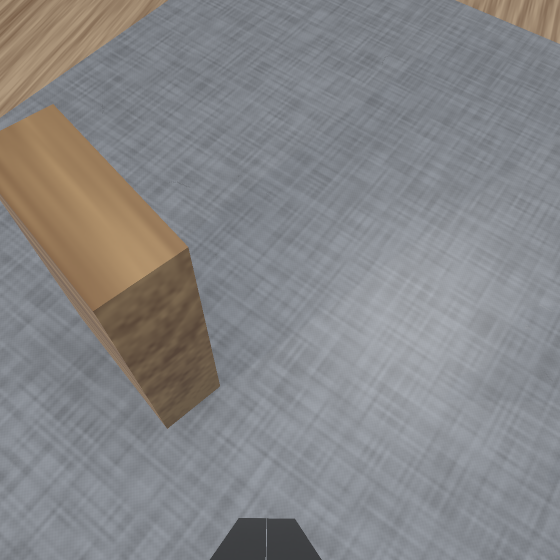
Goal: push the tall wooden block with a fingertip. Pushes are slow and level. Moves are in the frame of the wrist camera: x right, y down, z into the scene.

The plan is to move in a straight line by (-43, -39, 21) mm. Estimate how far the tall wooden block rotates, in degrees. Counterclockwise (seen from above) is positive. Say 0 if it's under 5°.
-10
